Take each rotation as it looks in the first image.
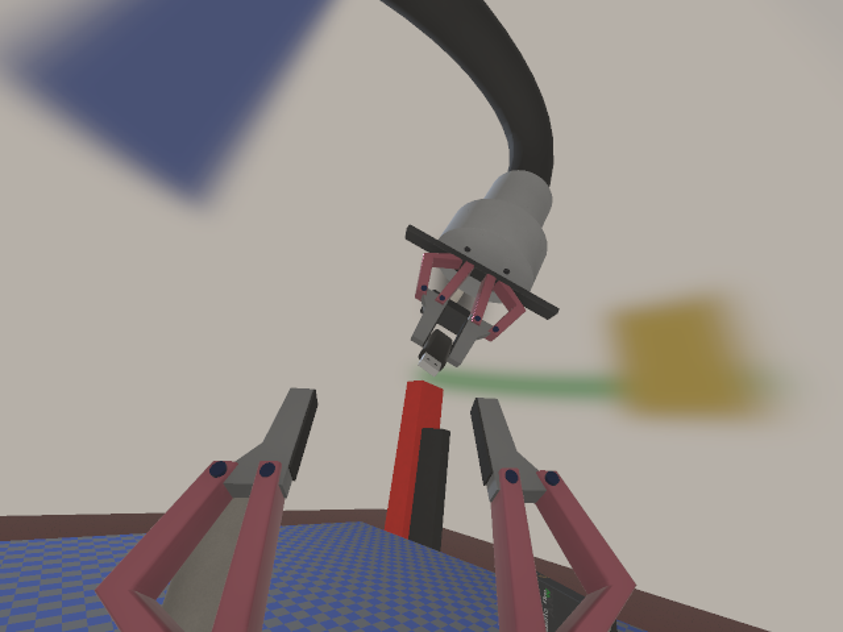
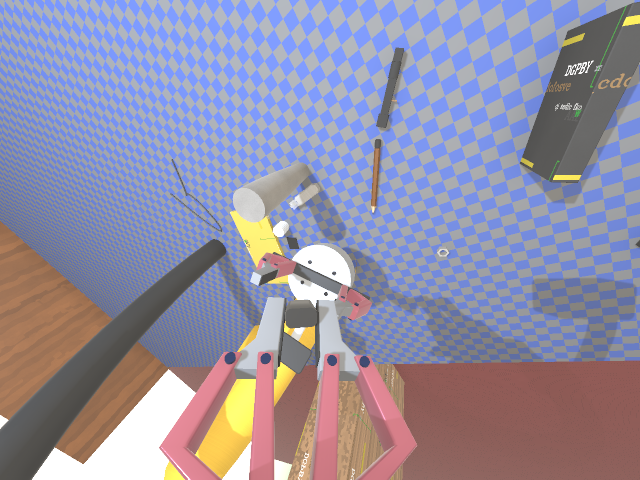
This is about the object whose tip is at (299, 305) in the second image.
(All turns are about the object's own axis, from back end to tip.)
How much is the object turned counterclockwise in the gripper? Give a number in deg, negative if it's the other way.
-6
